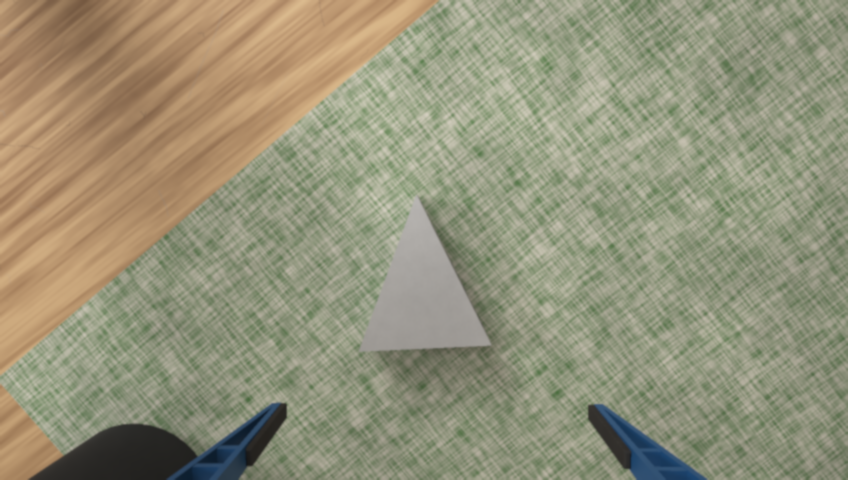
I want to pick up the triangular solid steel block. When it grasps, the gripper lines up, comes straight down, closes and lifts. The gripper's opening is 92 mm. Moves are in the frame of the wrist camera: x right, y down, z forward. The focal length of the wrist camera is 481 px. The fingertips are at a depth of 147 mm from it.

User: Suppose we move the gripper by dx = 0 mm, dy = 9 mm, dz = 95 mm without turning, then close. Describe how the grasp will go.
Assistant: The fingers miss it, and close on air.

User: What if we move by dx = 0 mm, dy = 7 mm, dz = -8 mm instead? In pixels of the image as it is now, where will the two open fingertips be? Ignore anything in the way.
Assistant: (279, 442) and (597, 444)

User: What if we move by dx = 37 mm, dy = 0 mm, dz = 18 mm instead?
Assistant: (408, 391) and (677, 392)

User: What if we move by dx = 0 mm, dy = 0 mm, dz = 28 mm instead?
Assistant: (309, 383) and (561, 383)

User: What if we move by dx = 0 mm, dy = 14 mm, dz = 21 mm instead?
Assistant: (303, 428) and (567, 429)

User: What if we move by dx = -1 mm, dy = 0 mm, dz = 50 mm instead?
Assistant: (320, 367) and (544, 367)

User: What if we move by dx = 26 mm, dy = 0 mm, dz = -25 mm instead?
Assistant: (362, 444) and (725, 446)
